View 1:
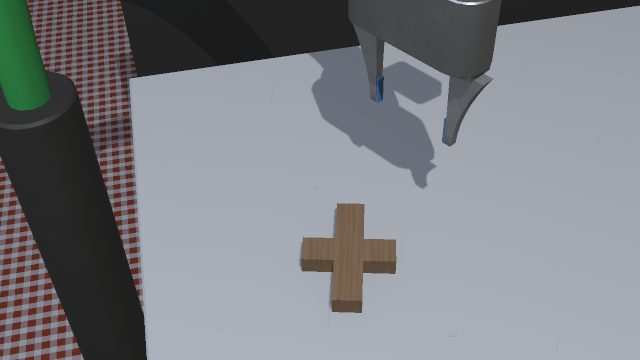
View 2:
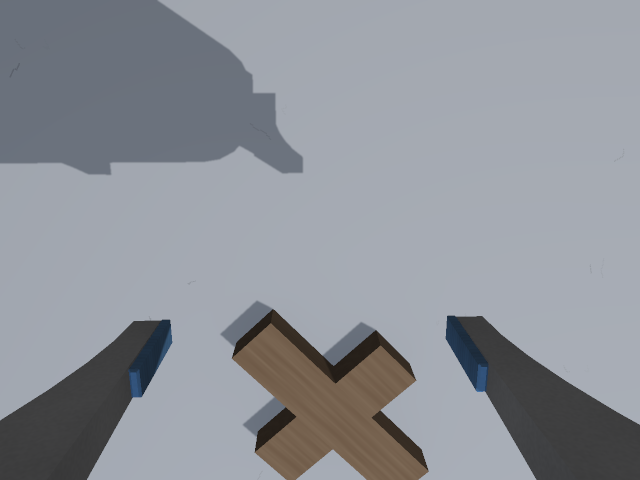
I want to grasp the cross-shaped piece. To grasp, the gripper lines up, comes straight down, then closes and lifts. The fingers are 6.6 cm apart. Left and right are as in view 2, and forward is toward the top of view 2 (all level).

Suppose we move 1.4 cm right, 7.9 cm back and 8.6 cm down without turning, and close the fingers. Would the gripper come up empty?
No

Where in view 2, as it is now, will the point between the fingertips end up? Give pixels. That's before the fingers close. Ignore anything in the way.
(340, 408)

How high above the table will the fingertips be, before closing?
0.9 cm
